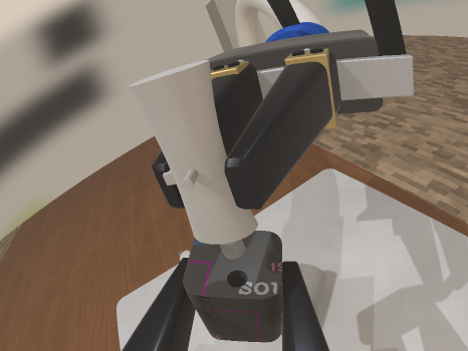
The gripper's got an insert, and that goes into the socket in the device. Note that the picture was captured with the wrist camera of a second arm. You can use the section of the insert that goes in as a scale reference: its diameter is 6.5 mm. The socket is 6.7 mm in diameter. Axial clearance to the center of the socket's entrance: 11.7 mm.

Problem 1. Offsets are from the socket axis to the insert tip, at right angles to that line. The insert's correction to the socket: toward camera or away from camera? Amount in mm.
Toward camera, 2.0 mm.
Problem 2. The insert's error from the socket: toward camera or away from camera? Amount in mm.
Away from camera, 2.0 mm.
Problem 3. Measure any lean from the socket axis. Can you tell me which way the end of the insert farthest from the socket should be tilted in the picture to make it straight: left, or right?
Right
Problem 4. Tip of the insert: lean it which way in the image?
Left
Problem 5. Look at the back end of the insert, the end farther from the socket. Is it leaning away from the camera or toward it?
Away
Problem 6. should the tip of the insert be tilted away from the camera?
yes
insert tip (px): x=234, y=251
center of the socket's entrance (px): x=237, y=278
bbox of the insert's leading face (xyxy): [224, 243, 245, 259]
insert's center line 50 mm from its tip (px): x=169, y=81
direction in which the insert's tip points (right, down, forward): [0.19, 0.85, 0.49]
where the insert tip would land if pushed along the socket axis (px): x=239, y=273
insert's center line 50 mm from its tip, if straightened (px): x=209, y=78
